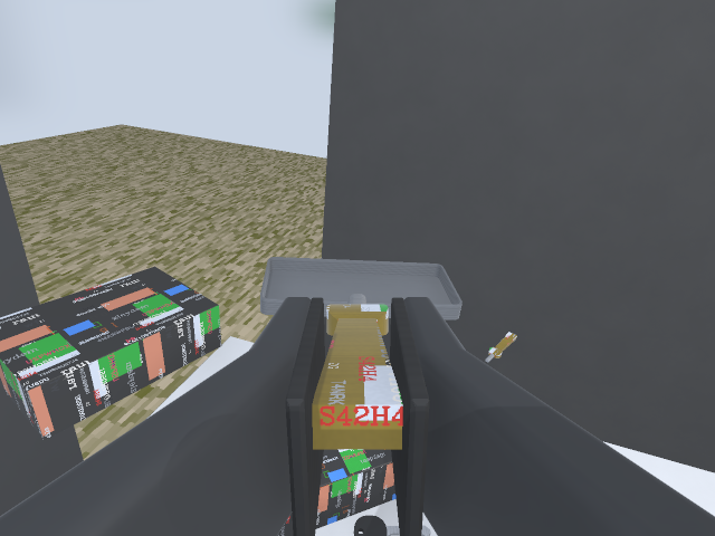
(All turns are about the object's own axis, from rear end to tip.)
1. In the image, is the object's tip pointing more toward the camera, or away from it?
away
